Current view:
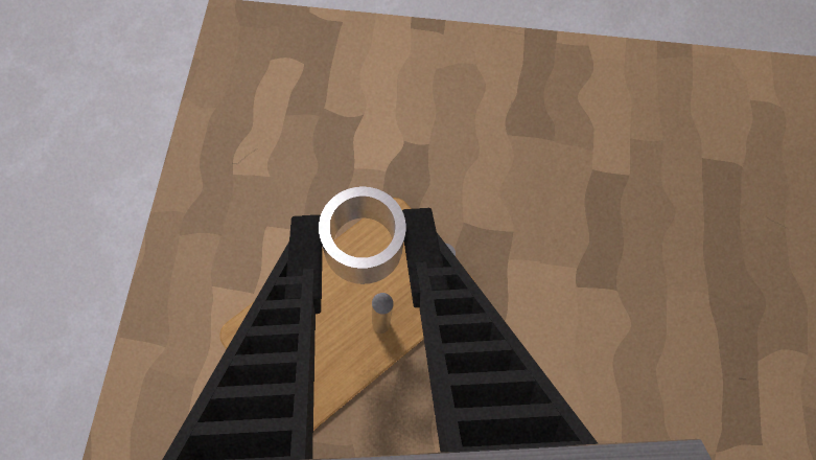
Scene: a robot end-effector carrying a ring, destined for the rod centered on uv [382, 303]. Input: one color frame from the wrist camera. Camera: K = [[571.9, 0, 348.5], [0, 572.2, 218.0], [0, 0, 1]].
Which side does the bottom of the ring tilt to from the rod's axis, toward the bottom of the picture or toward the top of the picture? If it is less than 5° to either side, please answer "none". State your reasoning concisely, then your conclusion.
Bottom at (363, 245)
10 mm back along its center line: (362, 235)
If it were straight, that would be at (362, 237)
The difference has a component of 1.3 px toward the top of the picture
At about 3.06 px/mm, that's 1.3 / 3.06 = 0.4 mm
Its tail end leans asin(0.4 / 10) = 2° that way, so its bottom points toward the bottom of the picture
So: none

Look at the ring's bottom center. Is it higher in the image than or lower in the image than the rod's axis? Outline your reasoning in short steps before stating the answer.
Bottom at (363, 245), rod at (382, 303)
Gap along the axis ≈ 49.5 mm
Pushed straight on, it lands at (365, 279)
Its miss has a component of 24.2 px toward the top of the picture
Scale that way ≈ 2.42 px/mm
Offset = 24.2 / 2.42 = 10.0 mm
So: Higher

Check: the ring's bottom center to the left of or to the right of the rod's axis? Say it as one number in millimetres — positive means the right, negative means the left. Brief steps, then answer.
Bottom at (363, 245), rod at (382, 303)
Gap along the axis ≈ 49.5 mm
Pushed straight on, it lands at (365, 279)
Its miss has a component of 17.1 px to the left
Scale that way ≈ 2.45 px/mm
Offset = 17.1 / 2.45 = 7.0 mm
So: -7.0

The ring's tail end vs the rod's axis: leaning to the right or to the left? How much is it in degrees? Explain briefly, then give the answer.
Bottom at (363, 245)
10 mm back along its center line: (362, 235)
If it were straight, that would be at (362, 237)
The difference has a component of 0.2 px to the right
At about 3.2 px/mm, that's 0.2 / 3.2 = 0.1 mm
Its tail end leans asin(0.1 / 10) = 1° that way, so its bottom points to the left
So: Right, 1°
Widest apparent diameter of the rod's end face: 22 px
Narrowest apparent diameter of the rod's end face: 21 px
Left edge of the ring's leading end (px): (323, 246)
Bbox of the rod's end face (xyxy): [371, 292, 393, 314]
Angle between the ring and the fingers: 61°
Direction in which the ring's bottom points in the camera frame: [0.04, 0.36, 0.93]
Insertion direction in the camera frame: [0.04, 0.32, 0.95]
